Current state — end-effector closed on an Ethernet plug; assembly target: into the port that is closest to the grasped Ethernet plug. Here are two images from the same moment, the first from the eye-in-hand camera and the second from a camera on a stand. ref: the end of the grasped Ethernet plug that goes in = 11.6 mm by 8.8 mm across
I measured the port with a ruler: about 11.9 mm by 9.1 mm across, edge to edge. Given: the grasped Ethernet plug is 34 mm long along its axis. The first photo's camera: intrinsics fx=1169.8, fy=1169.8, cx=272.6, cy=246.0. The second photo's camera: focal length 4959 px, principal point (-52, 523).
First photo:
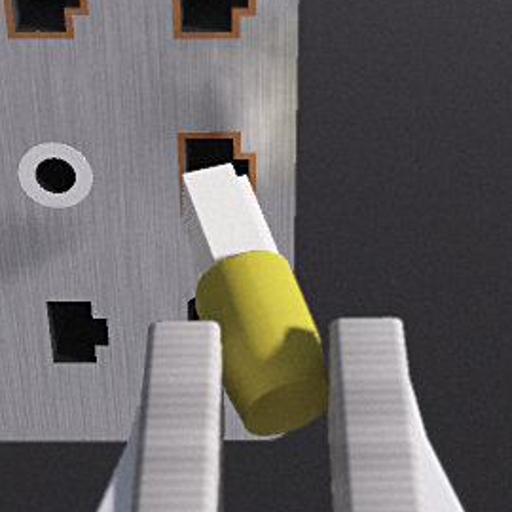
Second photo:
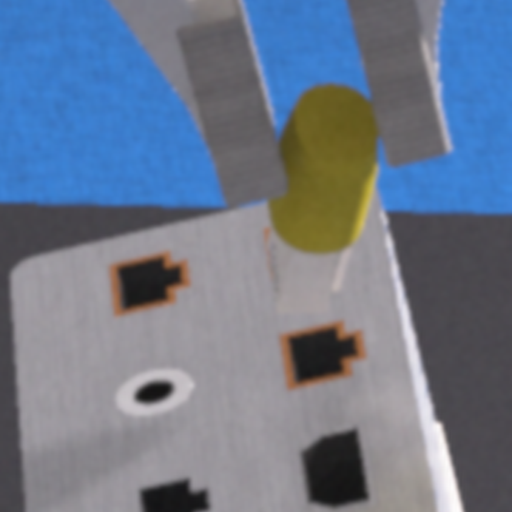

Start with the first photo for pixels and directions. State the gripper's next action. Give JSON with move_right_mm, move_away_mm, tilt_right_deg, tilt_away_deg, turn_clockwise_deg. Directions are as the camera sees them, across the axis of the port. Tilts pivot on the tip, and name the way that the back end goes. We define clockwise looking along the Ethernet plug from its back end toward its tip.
{"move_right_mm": 0.4, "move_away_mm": 2.8, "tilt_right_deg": -20, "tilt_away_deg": -22, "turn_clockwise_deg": 1}
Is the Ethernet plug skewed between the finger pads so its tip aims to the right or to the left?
Left
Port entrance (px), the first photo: (210, 175)
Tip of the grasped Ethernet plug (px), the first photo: (206, 194)
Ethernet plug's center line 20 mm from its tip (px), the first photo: (252, 315)
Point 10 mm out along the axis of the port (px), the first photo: (207, 210)
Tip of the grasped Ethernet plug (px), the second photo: (295, 278)
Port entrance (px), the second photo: (315, 355)
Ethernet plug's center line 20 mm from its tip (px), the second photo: (319, 187)
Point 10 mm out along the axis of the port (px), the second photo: (299, 293)
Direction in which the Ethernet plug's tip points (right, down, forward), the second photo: [-0.10, 0.54, 0.83]
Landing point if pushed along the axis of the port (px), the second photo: (313, 344)
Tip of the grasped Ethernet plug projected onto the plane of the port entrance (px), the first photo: (208, 158)
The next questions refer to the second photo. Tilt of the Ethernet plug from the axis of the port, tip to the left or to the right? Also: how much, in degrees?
17 degrees left
